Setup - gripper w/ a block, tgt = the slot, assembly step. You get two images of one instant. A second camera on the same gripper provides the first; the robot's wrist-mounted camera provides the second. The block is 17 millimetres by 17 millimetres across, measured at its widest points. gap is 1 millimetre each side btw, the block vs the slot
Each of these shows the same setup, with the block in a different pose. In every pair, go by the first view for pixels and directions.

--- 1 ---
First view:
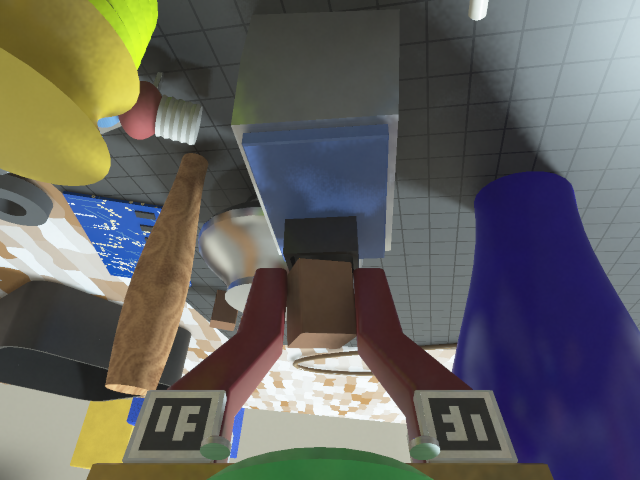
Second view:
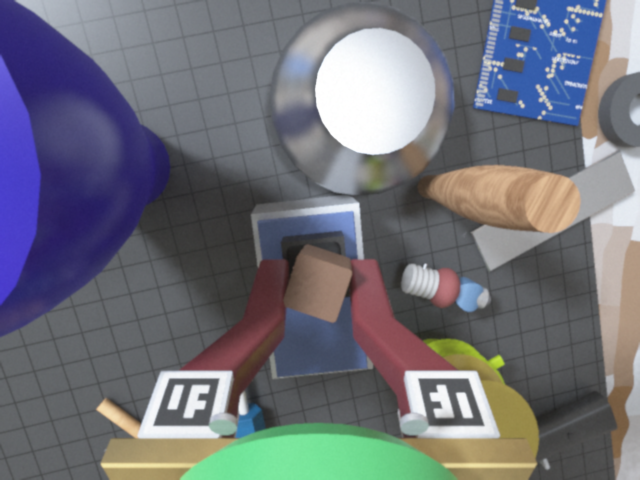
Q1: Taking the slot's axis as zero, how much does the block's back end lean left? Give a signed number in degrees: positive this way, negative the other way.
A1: -4
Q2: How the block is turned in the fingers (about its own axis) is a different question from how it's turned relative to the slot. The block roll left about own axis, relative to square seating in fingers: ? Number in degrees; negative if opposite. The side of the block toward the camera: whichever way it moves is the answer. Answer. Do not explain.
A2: -18
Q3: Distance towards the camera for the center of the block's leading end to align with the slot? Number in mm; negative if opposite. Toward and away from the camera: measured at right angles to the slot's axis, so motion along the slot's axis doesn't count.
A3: -1
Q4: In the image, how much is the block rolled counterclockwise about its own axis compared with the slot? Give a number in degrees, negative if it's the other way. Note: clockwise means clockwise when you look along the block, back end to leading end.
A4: -24
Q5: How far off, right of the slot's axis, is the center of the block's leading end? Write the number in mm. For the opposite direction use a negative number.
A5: -2

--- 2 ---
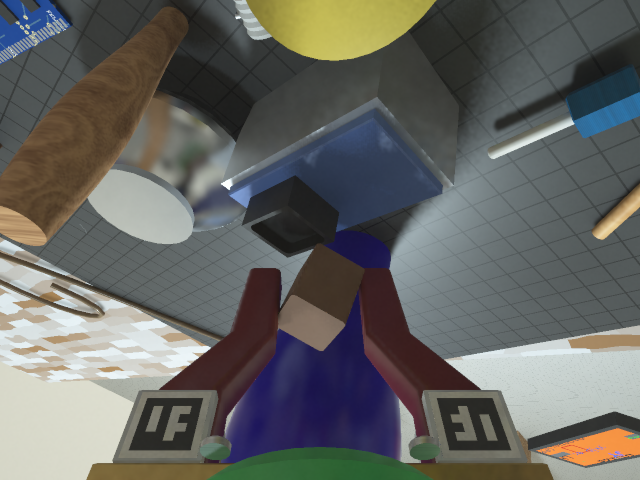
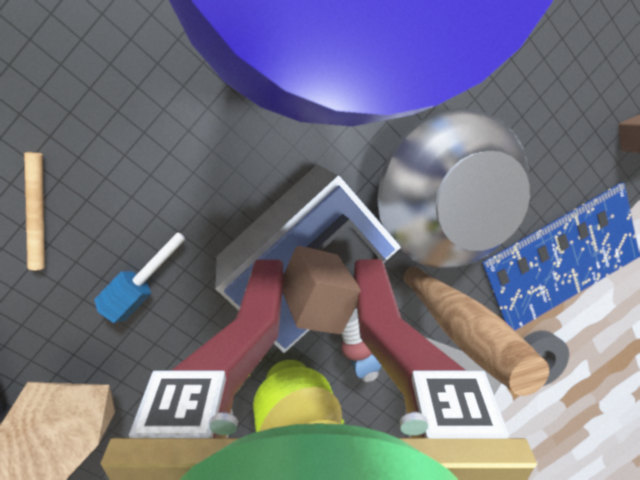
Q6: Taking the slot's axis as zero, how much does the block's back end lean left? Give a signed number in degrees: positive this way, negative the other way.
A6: 11
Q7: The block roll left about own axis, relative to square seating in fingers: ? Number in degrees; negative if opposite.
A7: -24
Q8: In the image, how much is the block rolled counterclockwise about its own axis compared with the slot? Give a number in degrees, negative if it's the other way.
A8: 28
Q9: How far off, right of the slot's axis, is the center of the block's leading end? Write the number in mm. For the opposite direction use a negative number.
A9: 16
